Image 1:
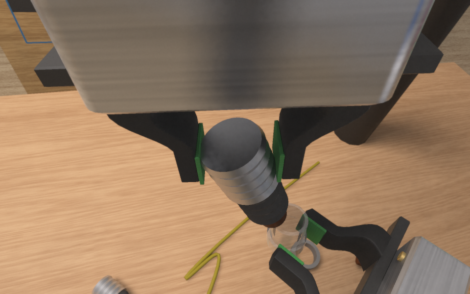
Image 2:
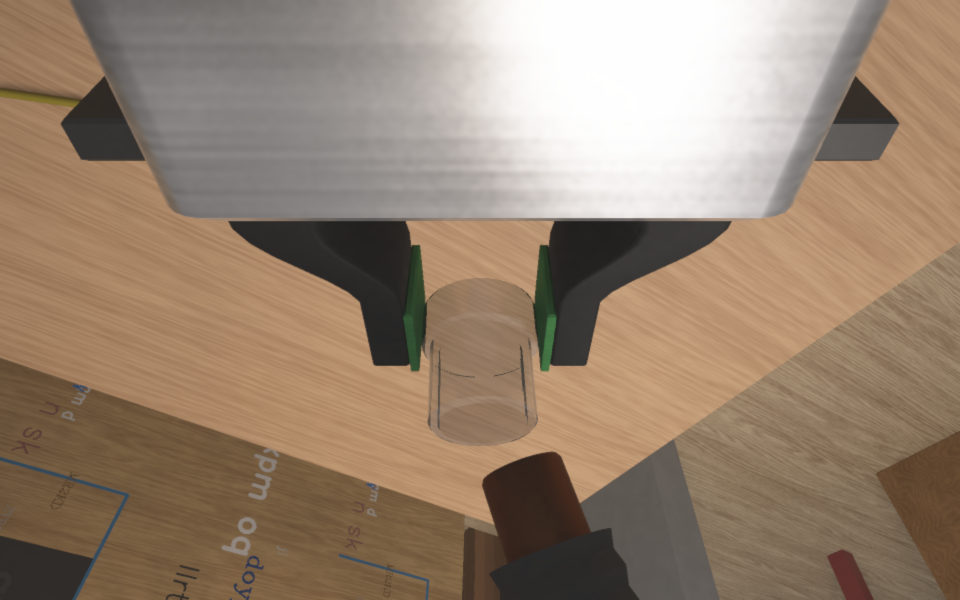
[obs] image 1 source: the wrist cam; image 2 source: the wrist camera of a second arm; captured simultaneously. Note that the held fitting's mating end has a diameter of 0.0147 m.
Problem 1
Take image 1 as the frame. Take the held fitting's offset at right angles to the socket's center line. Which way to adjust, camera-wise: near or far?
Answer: Far.
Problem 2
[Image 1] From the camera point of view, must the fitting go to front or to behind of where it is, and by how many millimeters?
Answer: To behind, 2.9 mm
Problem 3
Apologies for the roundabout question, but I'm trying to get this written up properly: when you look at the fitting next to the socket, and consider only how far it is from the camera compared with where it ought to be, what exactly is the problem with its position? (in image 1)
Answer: It's too close to the camera
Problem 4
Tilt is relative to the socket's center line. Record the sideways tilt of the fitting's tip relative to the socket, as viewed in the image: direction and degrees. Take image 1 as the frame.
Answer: Right, 14.8°
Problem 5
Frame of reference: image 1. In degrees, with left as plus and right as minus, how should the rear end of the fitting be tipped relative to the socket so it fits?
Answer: -14.8°
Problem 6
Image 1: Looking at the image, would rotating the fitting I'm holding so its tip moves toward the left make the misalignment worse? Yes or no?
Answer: No
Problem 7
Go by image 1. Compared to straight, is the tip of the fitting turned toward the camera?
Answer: No
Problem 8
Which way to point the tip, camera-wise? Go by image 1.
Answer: Toward the camera.
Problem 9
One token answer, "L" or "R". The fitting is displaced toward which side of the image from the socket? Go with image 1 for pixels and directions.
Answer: L
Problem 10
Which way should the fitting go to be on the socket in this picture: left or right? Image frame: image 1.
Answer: right
